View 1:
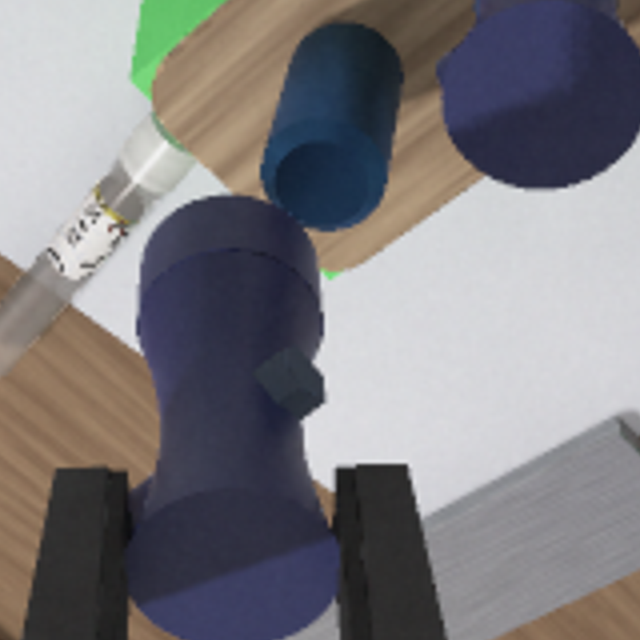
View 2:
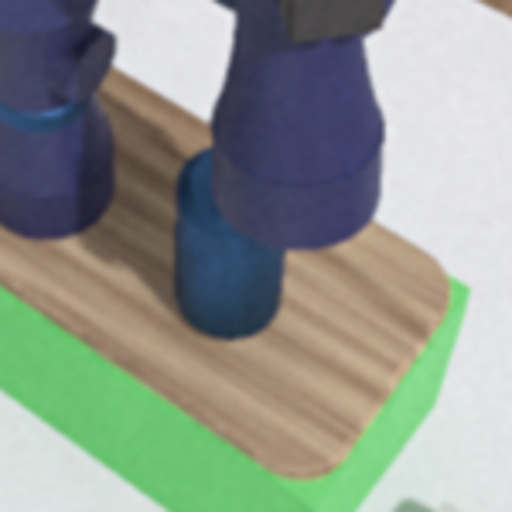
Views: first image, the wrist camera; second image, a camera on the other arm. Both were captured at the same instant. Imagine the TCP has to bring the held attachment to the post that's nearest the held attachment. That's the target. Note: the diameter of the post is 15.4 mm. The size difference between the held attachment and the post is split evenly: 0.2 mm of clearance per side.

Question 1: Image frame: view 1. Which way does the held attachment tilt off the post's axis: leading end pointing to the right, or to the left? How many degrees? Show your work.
Leading end at (229, 271)
50 mm back along its center line: (233, 563)
If it were straight, that would be at (146, 561)
The difference has a component of 85.0 px to the right
At about 10.76 px/mm, that's 85.0 / 10.76 = 7.9 mm
Its rear end leans asin(7.9 / 50) = 9° that way, so its leading end points to the left
Answer: left, 9°
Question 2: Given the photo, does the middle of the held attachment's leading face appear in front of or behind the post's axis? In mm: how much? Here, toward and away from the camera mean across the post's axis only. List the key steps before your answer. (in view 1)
View 1: leading end at (229, 271), post at (321, 184)
View 2: leading end at (296, 187), post at (233, 182)
Let g be the gap along the axis, d the offset away from view 1's camera, and s the offset to the right in view 1
s ≈ -8.0 mm
In view 1 it looks 12.1 mm out along the axis: 0.5 g + 0.86 d + 0.04 s = 12.1
In view 2 it looks 7.8 mm across the axis (right is positive): 1.0 d - 0.04 s = 7.8
Solving: g = 12.0 mm, d = 7.5 mm
Answer: behind, 7.5 mm
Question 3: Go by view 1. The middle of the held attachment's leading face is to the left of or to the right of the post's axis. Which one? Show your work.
Leading end at (229, 271), post at (321, 184)
Gap along the axis ≈ 11.8 mm
Pushed straight on, it lands at (244, 219)
Its miss has a component of 65.9 px to the left
Scale that way ≈ 8.27 px/mm
Offset = 65.9 / 8.27 = 8.0 mm
Answer: left
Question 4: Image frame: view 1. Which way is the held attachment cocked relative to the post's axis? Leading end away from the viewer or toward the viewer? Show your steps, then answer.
If it were straight, the held attachment would be seen about 34° from end-on
It's seen about 32° from end-on
Its rear end leans 34 - 32 = 2° toward the viewer, so its leading end points away from the viewer
Answer: away
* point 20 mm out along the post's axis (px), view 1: (301, 275)
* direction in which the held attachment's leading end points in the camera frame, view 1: [-0.01, -0.65, 0.76]
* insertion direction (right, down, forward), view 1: [0.15, -0.64, 0.75]
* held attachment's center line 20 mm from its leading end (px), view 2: (297, 73)
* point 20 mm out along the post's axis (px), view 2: (237, 95)
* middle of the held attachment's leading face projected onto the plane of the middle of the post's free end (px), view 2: (291, 237)
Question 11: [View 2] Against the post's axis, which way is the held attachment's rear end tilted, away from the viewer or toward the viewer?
away
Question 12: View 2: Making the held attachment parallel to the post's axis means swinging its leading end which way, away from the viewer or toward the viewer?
away
